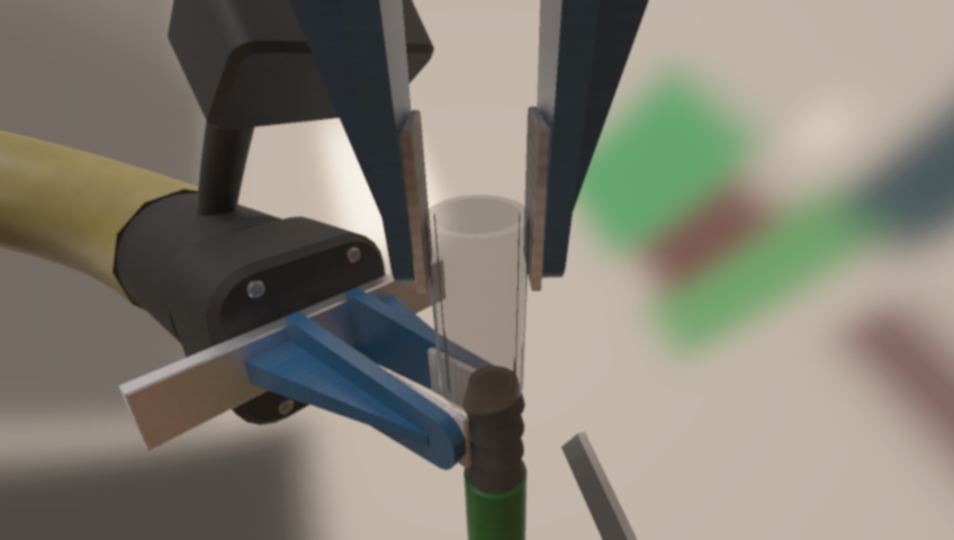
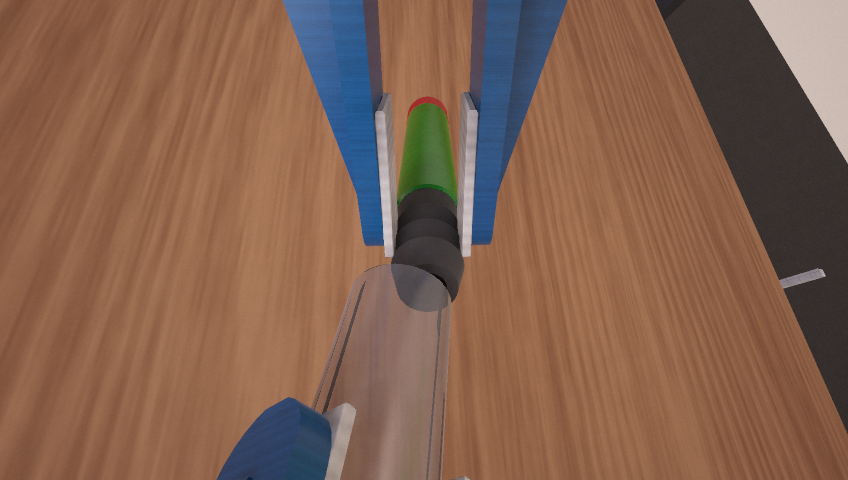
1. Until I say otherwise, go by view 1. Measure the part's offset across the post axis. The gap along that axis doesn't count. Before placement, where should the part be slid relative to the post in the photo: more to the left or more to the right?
It should be slid more to the right.

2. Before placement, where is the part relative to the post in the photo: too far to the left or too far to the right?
It's too far to the left.

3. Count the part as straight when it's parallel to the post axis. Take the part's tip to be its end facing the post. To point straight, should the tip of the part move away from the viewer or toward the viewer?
toward

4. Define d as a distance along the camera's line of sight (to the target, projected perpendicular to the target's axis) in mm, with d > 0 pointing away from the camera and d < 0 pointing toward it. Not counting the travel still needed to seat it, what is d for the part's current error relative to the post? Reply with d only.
-4

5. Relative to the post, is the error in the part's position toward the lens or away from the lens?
Toward the lens
